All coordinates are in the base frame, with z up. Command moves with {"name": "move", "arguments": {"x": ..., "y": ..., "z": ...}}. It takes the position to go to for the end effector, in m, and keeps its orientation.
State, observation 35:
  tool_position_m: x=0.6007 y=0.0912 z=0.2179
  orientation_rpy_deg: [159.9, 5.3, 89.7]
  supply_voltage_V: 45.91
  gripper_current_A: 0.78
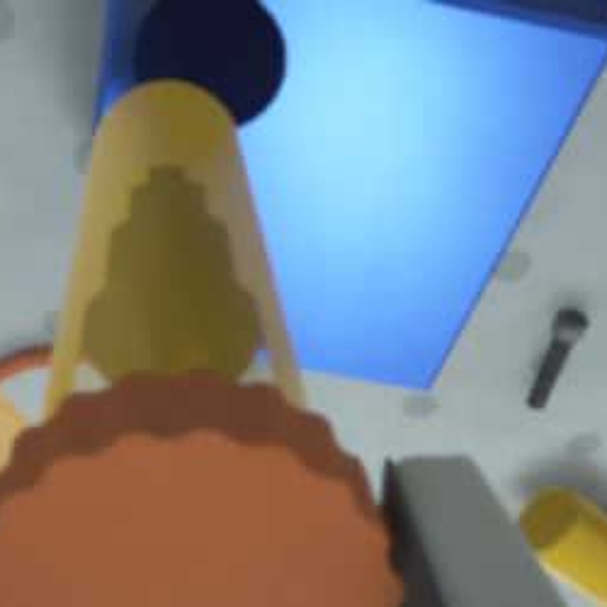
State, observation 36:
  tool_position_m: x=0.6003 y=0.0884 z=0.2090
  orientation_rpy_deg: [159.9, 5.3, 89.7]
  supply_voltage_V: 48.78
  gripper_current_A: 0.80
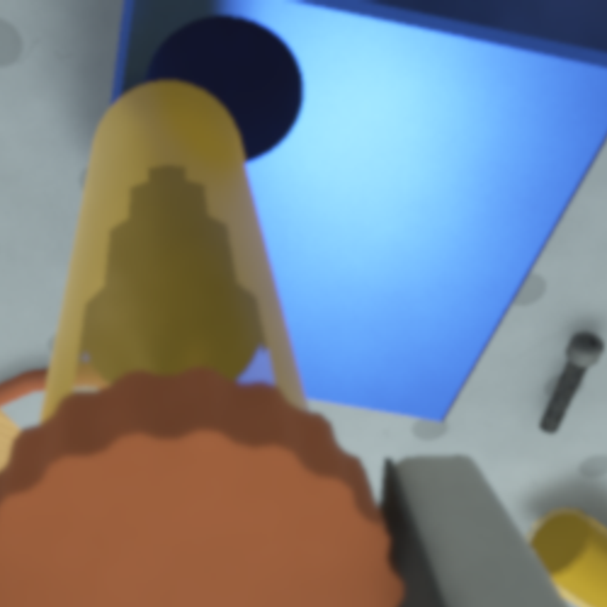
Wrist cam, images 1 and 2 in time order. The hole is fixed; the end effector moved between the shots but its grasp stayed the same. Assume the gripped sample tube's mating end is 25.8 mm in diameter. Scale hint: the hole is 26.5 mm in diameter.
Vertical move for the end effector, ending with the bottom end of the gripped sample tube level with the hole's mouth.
{"name": "move", "arguments": {"x": 0.6003, "y": 0.0884, "z": 0.2047}}
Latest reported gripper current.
0.80 A
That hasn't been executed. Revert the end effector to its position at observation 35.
{"name": "move", "arguments": {"x": 0.6007, "y": 0.0912, "z": 0.2179}}
